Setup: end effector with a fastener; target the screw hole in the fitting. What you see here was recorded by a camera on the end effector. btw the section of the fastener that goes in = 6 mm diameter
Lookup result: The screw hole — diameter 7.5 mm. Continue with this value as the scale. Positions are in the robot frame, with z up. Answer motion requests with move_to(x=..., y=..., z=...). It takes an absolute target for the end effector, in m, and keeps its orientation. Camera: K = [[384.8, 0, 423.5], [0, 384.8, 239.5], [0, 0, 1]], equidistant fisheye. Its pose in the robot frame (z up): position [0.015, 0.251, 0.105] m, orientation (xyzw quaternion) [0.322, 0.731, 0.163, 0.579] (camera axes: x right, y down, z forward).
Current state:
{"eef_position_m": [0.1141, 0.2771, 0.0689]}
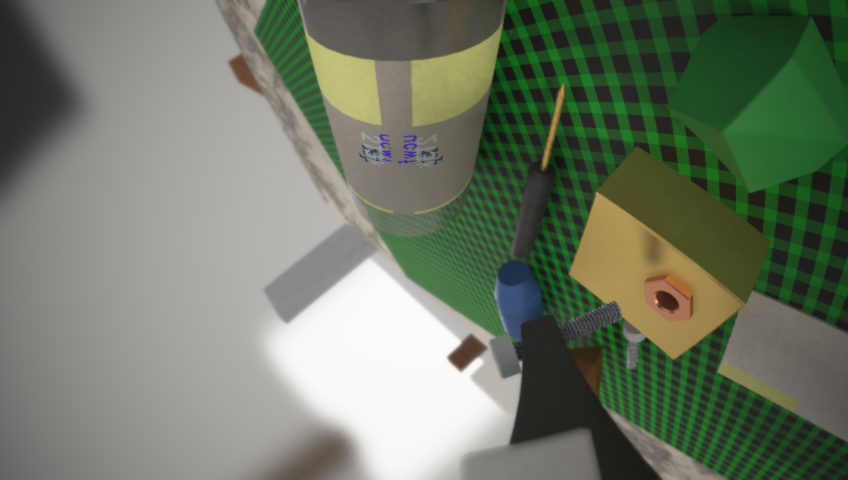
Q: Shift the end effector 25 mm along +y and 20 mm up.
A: move_to(x=0.1141, y=0.3021, z=0.0889)
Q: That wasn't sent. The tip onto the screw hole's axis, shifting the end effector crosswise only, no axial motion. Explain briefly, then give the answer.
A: Now at [0.1141, 0.2771, 0.0689]
Move by [-0.0088, 0.0071, 0.0000]
x: 0.1141 - 0.0088 = 0.1053
y: 0.2771 + 0.0071 = 0.2842
z: 0.0689 + 0.0000 = 0.0689
Answer: move_to(x=0.1053, y=0.2842, z=0.0689)
